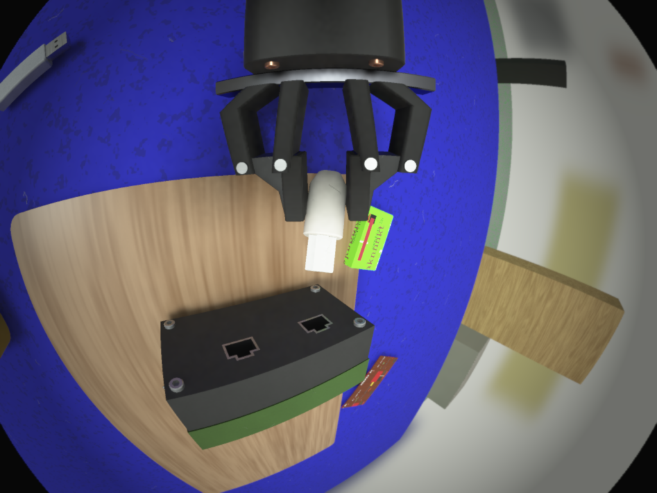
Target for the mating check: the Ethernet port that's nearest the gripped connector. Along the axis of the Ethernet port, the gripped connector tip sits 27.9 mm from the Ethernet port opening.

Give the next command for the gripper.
Swing the gripped connector's tail end 4° left and 27° toward the camera, pivoting on its leading end. Twist it 36° counterclockwise, as seen from its tail end. Move the gripped connector 0.08 cm left. Then push it straight in.
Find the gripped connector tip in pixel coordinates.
(319, 271)
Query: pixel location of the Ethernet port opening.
(315, 323)
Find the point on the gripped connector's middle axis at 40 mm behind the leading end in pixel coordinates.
(328, 184)
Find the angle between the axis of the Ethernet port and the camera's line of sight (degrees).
52°
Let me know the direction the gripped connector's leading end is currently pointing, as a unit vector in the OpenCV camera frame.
[-0.10, 0.98, -0.15]
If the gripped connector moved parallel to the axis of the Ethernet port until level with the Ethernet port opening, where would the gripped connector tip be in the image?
(316, 323)
